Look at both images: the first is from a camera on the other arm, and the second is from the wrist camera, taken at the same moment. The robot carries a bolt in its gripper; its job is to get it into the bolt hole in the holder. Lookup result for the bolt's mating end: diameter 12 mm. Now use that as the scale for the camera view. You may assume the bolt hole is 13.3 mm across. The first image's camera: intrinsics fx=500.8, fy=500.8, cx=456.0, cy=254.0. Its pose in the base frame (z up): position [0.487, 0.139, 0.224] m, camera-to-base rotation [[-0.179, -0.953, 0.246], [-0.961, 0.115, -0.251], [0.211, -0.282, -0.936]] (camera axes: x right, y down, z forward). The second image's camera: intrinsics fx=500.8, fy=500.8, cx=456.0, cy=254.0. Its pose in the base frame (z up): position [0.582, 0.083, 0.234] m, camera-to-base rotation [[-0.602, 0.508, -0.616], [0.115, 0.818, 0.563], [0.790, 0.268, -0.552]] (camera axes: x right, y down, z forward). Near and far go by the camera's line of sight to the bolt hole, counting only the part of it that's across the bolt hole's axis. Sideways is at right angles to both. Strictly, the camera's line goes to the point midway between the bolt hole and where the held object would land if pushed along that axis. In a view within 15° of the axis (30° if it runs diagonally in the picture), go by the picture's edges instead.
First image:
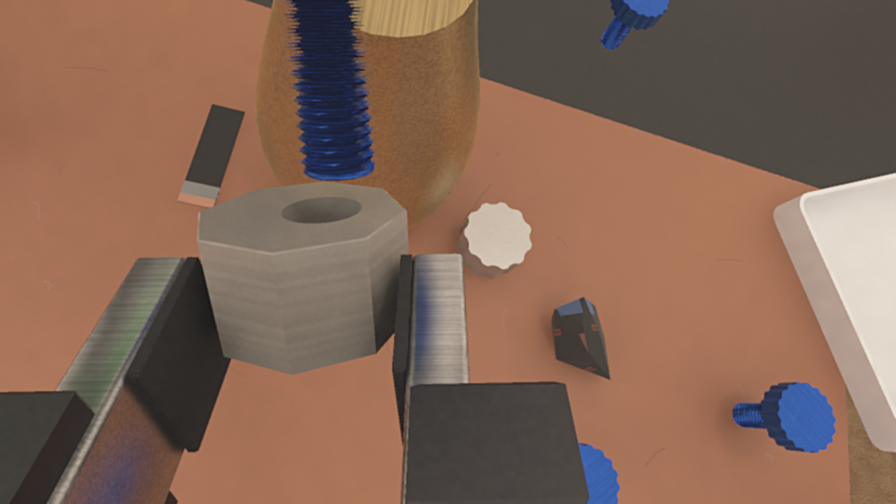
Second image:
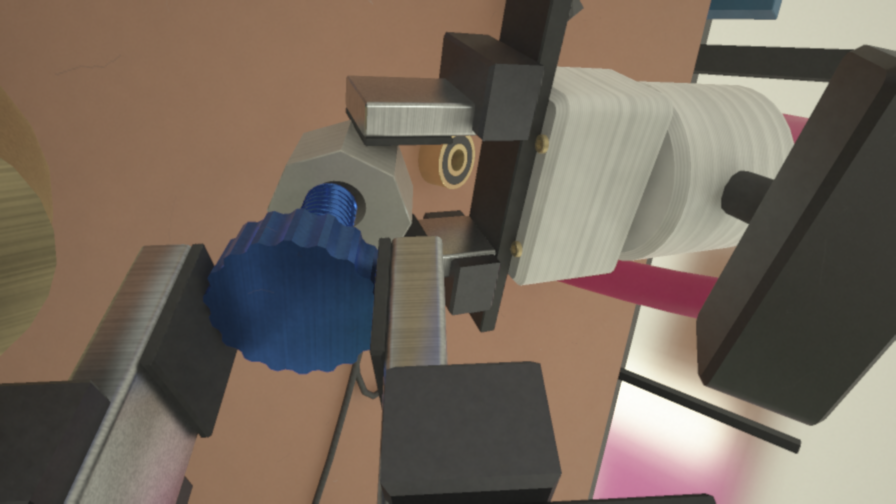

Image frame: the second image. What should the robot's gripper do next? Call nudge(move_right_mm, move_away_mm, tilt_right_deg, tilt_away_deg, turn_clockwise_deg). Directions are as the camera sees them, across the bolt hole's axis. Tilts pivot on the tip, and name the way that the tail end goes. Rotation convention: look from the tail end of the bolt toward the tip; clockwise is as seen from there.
nudge(1.6, 3.1, 0, 0, 0)
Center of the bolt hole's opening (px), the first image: [322, 209]
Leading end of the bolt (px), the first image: [339, 171]
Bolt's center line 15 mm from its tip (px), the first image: [330, 75]
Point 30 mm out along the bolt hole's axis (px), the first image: [298, 12]
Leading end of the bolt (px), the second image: [330, 205]
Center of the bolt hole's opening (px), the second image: [338, 205]
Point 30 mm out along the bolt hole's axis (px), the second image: [315, 281]
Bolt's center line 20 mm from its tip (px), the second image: [314, 255]
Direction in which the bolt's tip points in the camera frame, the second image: [-0.05, -0.56, 0.83]
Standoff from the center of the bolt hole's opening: 6.3 mm
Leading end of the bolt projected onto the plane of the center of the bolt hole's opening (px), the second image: [334, 192]
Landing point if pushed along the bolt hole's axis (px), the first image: [343, 207]
